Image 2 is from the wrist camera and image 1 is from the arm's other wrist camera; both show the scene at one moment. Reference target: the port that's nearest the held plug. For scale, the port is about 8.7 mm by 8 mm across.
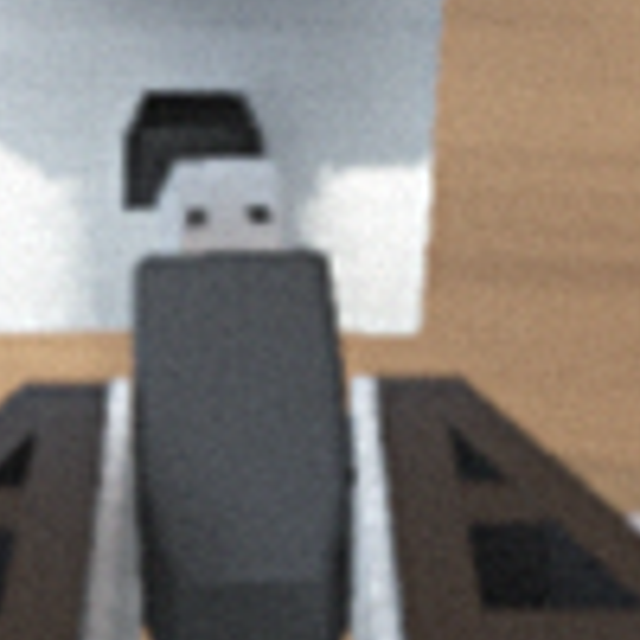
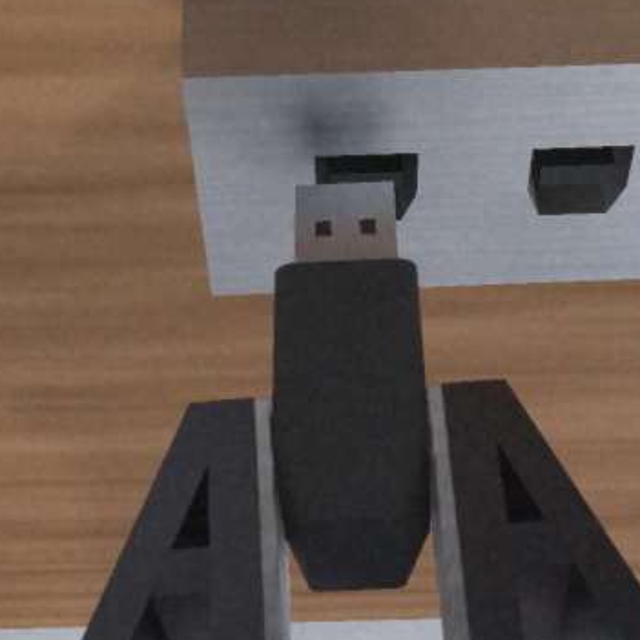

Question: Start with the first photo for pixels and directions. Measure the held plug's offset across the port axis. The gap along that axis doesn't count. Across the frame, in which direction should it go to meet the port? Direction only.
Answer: left

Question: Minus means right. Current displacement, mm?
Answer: -1.9 mm

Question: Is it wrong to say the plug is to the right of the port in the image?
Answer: No

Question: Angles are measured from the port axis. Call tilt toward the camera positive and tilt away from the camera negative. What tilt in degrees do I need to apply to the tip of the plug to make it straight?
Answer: -7°

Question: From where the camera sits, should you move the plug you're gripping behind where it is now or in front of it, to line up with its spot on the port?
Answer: In front

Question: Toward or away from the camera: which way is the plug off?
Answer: Away from the camera

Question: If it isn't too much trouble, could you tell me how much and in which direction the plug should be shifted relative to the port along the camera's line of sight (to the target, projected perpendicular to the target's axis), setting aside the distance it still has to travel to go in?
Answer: 1.5 mm toward the camera
